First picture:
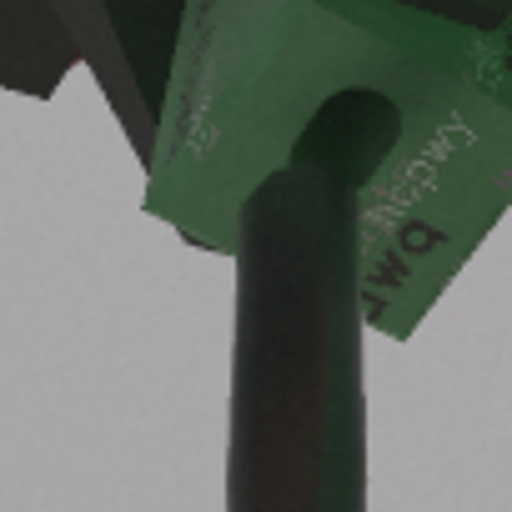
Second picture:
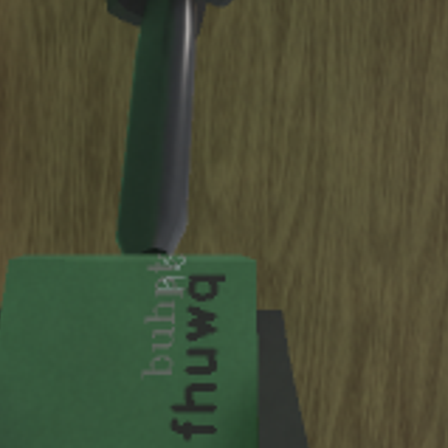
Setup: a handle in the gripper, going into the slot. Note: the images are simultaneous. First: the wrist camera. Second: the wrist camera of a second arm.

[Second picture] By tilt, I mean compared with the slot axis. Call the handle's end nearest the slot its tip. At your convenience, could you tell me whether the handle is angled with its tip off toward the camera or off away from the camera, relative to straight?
Toward
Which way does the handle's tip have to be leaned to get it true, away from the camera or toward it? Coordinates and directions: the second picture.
Away
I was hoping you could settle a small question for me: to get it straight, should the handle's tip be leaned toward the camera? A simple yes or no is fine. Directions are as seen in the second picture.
No
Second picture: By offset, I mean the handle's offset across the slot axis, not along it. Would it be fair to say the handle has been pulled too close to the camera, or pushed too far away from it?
pulled
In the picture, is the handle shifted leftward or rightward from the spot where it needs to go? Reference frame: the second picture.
It's shifted rightward.
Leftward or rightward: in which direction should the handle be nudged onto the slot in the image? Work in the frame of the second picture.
Leftward
